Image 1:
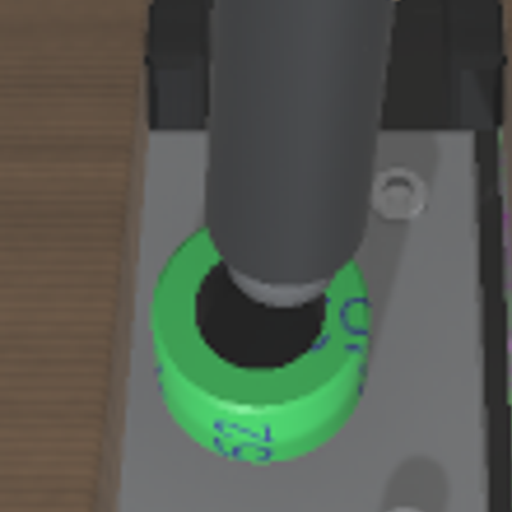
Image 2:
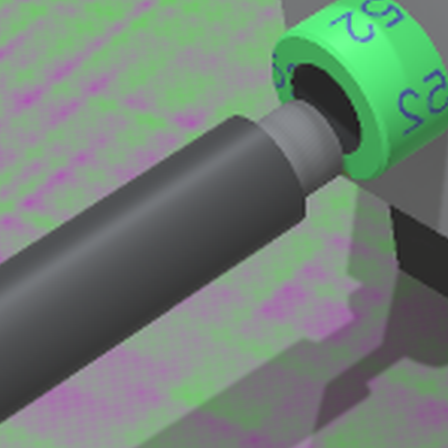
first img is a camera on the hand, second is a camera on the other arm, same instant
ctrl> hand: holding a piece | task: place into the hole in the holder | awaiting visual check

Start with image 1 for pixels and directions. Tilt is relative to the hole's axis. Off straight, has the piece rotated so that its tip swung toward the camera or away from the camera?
Toward the camera
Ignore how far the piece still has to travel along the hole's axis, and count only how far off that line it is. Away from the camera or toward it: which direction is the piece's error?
Away from the camera.
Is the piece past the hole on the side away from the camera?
Yes
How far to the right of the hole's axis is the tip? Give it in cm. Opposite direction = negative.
0.15
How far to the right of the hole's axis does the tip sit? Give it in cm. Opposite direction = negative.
0.15
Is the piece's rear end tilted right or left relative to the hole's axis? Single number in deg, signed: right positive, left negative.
3
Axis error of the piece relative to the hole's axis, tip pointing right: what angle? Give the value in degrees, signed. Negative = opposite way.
-3
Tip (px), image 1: [282, 257]
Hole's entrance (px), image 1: [260, 307]
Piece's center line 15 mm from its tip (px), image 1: [292, 132]
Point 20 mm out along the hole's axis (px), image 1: [254, 156]
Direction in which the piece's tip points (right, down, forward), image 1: [-0.05, 0.69, 0.72]
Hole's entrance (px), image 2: [326, 108]
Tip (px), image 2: [316, 136]
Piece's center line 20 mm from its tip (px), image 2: [125, 261]
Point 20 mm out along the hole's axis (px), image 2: [138, 228]
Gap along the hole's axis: 0.04 cm
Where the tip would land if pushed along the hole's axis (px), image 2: [320, 134]
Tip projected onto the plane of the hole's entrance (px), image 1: [282, 260]
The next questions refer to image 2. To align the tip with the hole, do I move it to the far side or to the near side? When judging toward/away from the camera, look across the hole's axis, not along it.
Near side
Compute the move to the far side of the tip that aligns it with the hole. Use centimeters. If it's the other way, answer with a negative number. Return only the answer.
-0.32
